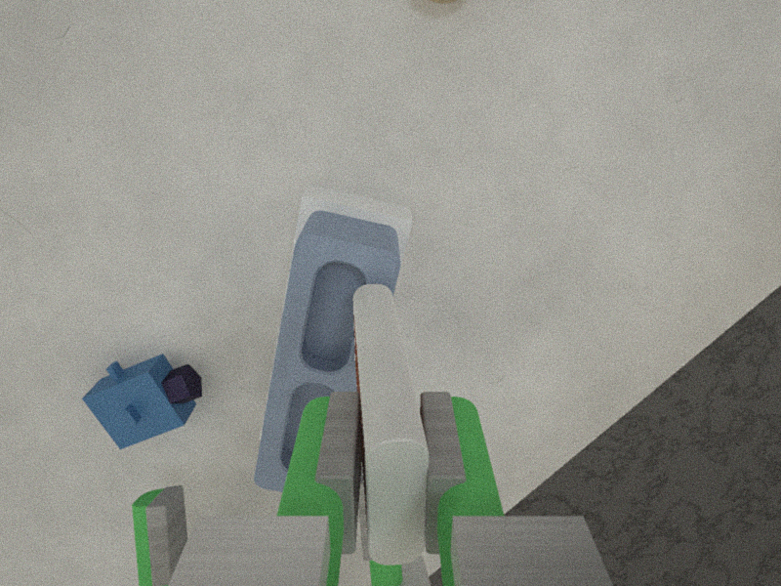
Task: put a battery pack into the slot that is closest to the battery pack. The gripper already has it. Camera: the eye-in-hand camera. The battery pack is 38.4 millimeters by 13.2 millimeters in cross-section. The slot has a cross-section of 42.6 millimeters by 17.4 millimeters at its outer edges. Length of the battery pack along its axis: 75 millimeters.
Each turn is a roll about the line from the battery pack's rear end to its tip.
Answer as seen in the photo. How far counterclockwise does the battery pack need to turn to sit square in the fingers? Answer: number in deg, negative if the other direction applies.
0.2
